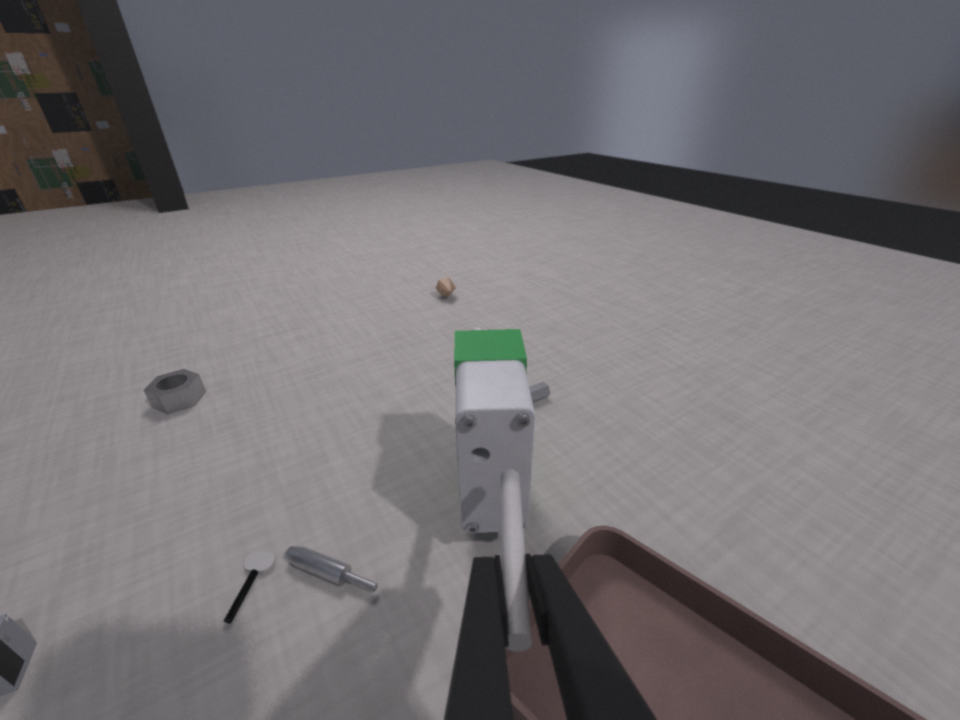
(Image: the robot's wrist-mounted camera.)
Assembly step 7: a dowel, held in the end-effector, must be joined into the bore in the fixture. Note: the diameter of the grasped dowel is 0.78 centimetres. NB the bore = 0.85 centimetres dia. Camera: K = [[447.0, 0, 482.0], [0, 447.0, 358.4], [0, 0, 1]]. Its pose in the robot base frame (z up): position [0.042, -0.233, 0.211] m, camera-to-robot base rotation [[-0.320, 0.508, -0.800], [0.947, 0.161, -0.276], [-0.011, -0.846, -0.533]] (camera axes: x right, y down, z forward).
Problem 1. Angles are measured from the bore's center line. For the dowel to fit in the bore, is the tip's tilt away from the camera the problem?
Yes

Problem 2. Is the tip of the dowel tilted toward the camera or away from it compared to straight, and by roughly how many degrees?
Away from the camera, 7°

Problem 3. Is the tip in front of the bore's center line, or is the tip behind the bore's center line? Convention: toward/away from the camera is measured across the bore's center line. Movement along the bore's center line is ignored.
behind

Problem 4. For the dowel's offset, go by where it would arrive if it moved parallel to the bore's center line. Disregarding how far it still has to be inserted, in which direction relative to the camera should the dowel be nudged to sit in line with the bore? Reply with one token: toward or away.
toward

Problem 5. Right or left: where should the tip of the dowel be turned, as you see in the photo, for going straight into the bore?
left

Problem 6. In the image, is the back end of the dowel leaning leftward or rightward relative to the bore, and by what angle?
Leftward, 3°

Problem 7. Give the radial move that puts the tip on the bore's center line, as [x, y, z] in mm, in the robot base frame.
[4.1, -10.9, 1.4]

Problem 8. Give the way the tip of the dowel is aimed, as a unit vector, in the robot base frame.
[-0.95, -0.29, -0.12]

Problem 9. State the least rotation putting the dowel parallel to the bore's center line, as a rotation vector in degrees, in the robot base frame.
[-3, 7, 4]

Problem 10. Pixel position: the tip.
(509, 477)

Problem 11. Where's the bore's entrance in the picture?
(480, 454)

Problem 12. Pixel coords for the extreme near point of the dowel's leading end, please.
(509, 469)

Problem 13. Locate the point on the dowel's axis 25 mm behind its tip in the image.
(512, 523)

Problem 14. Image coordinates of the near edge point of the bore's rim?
(479, 447)

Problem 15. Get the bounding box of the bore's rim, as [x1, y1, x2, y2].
[470, 447, 490, 462]

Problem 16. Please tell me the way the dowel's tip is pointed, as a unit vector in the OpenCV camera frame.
[0.02, -0.42, 0.91]

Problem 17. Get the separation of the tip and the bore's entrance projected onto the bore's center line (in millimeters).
11.9 mm

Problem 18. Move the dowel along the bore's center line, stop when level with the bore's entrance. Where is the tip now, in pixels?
(507, 456)

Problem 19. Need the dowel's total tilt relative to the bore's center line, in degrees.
8°
